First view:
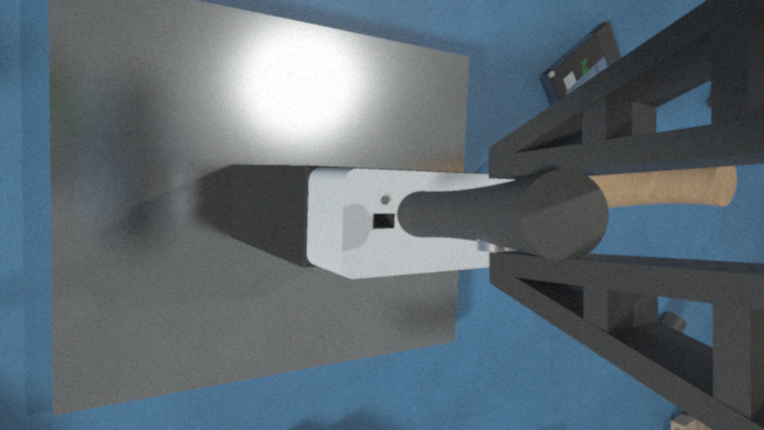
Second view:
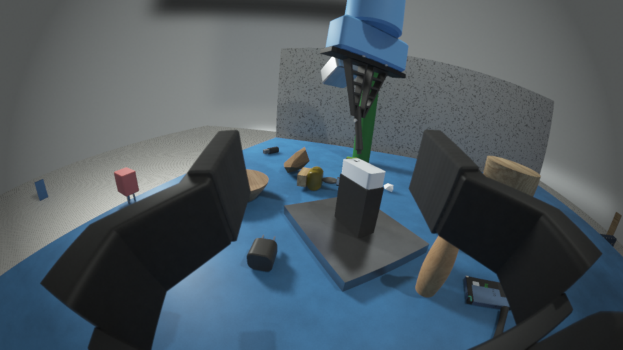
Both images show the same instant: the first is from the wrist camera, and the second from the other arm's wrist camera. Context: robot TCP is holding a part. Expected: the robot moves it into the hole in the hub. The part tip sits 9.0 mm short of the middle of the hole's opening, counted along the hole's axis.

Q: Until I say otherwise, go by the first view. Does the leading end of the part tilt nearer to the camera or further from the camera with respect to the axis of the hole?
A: further
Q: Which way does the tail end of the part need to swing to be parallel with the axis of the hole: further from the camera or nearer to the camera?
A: further
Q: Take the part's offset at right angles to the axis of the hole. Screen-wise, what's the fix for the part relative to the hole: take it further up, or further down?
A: Take it further down on the screen.
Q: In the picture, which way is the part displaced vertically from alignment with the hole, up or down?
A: Up
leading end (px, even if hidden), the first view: (414,214)
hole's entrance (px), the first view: (383,221)
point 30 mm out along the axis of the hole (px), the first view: (481,238)
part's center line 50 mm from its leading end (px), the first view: (539,215)
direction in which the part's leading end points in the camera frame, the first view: [-0.21, 0.00, 0.98]
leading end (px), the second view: (359,153)
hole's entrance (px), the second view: (355,161)
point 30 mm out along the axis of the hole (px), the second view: (359,135)
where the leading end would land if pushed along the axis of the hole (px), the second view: (358,161)
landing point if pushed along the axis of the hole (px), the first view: (390,210)
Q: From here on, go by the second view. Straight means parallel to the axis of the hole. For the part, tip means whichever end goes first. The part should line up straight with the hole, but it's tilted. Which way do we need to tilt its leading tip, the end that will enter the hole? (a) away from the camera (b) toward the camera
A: a
